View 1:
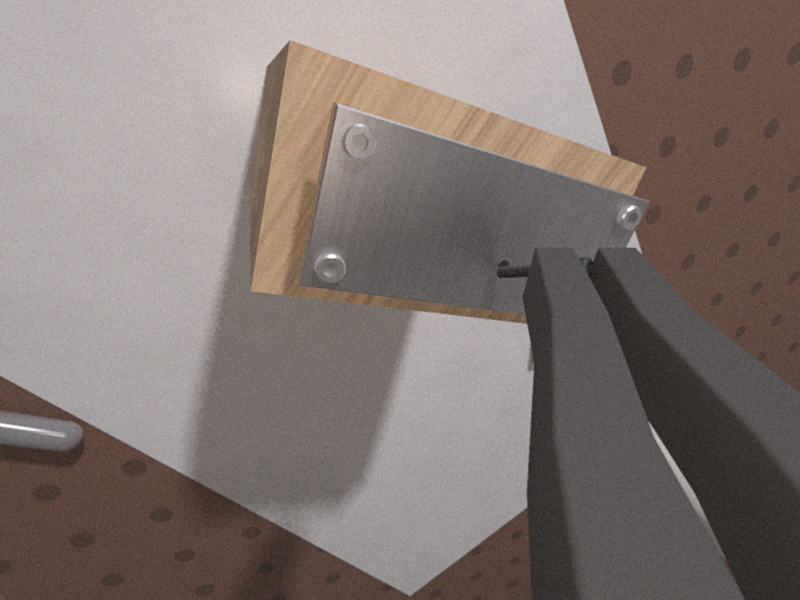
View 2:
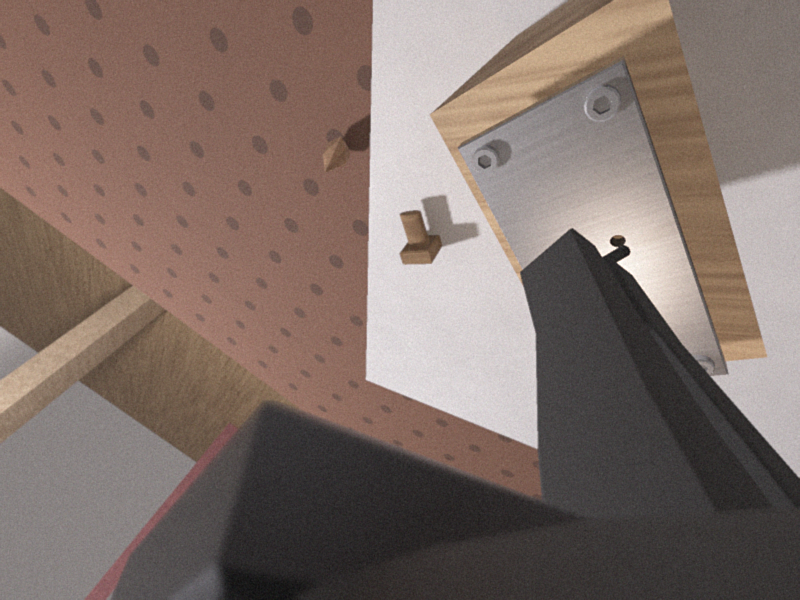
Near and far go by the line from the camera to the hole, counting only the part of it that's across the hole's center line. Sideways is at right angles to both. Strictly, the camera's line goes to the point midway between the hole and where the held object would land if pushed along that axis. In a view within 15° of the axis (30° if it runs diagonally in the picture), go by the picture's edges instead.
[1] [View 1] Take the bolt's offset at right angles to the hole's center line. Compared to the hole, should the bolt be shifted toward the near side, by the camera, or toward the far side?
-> Toward the far side, 1.4 mm.
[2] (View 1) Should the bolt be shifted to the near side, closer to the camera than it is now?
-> No
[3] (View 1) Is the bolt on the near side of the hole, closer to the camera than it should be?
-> Yes
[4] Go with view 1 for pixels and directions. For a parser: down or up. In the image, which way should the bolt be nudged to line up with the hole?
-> up
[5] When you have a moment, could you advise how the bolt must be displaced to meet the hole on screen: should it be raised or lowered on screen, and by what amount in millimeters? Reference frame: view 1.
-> Raised, 1.7 mm
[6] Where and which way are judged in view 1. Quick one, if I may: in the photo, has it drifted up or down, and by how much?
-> Down, 1.7 mm
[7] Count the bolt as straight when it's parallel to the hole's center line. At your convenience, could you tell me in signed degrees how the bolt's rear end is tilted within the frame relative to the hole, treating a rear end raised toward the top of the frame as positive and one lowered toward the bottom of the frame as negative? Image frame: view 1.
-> +31°
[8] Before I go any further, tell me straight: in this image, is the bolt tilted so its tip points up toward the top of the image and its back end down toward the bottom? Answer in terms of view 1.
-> No
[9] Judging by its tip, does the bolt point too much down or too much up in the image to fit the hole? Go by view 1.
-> down
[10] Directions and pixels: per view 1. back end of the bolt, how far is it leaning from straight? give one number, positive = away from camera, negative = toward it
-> +8°
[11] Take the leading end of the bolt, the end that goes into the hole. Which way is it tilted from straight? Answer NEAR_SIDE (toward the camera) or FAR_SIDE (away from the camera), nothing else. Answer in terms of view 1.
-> NEAR_SIDE
